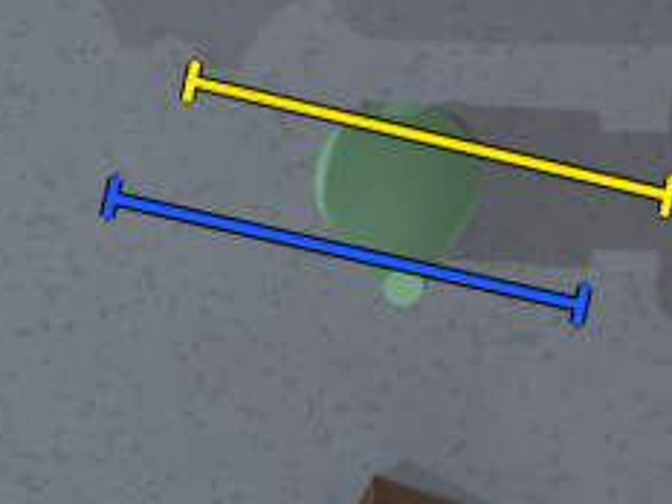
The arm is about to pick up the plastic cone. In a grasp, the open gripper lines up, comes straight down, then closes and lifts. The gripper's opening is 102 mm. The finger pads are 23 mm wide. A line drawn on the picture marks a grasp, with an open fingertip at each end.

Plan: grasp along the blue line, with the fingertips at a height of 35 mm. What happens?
It's held firmly, and lifts cleanly.
